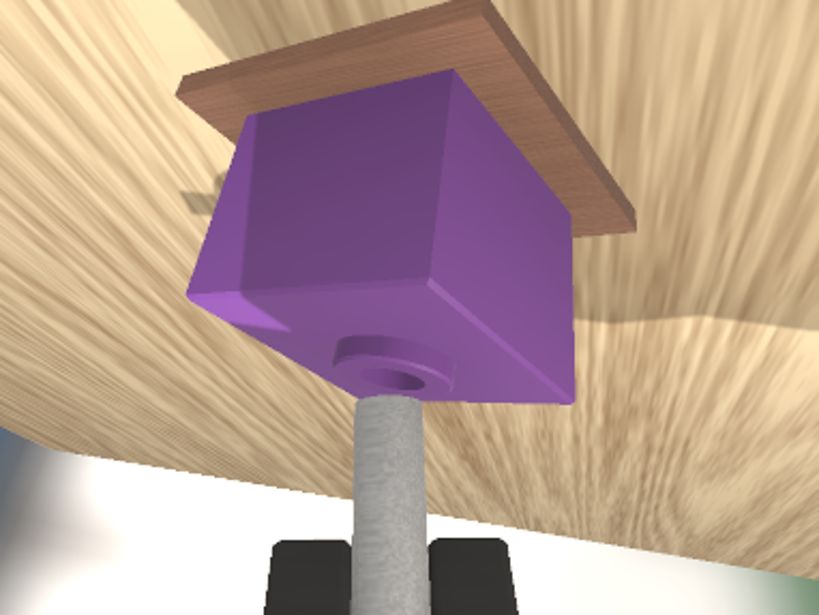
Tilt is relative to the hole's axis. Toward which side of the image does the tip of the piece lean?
Left
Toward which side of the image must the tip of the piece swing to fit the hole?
Right
